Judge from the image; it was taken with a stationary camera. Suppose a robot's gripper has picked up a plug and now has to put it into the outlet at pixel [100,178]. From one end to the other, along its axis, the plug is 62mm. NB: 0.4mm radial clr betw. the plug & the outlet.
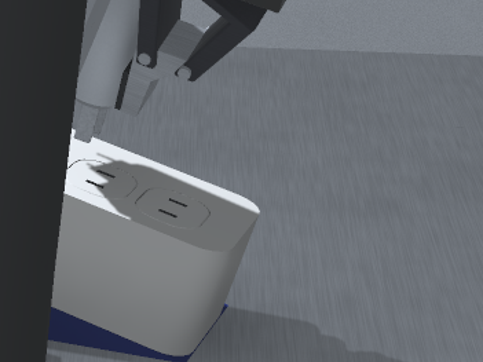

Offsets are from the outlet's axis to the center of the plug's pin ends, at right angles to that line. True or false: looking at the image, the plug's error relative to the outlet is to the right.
False
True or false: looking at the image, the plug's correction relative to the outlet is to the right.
True
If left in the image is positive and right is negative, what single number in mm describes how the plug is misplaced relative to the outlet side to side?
+10 mm
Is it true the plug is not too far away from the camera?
No
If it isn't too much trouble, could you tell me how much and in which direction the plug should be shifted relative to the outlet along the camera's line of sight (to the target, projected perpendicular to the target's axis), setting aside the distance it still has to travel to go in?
18 mm toward the camera
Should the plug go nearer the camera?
Yes
